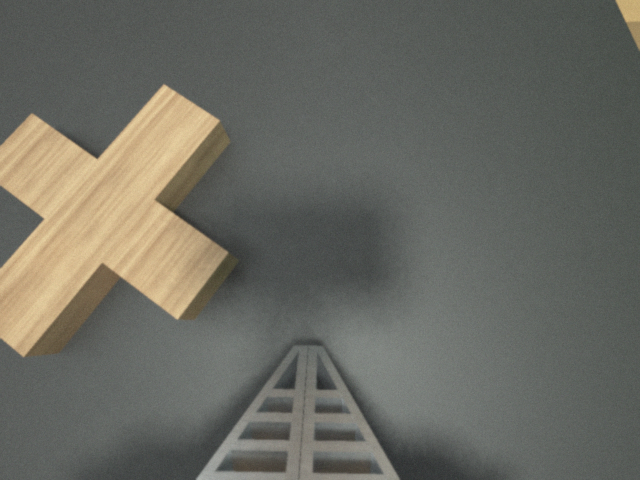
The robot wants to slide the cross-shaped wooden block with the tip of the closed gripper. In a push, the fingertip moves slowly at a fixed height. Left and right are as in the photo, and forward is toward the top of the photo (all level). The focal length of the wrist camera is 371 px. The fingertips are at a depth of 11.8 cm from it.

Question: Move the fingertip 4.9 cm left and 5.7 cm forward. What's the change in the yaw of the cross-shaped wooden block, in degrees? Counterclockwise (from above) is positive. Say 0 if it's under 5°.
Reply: 23

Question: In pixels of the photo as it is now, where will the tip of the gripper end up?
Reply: (172, 187)

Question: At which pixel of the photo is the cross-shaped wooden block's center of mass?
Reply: (112, 215)

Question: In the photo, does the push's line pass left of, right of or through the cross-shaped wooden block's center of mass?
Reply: Right of it

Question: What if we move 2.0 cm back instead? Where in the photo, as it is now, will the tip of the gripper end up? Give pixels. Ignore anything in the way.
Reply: (308, 425)

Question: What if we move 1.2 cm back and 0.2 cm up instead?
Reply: (307, 398)

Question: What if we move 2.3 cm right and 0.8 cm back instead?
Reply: (383, 384)

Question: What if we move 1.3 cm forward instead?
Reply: (308, 316)
